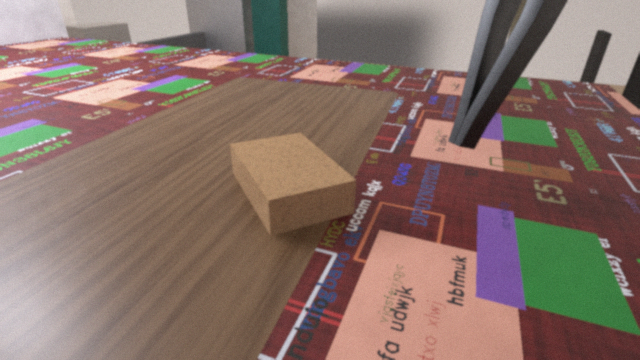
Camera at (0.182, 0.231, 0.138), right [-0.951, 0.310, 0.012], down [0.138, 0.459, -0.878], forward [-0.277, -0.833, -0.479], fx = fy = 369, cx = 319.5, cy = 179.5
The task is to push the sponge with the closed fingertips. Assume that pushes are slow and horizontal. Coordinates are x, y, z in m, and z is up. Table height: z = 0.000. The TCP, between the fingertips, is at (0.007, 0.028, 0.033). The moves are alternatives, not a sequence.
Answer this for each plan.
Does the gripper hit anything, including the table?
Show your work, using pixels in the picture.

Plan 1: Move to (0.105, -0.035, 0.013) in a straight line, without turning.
Path of the gripper's tip: (461, 145) to (307, 151)
Height above the table: 0.033 m to 0.013 m
After 0.107 m, a finger hits the sponge at (307, 147).
Answer: Yes.

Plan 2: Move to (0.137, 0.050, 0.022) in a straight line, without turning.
Path of the gripper's tip: (461, 145) to (296, 201)
Height above the table: 0.033 m to 0.022 m
After 0.089 m, a finger hits the sponge at (352, 177).
Answer: Yes.
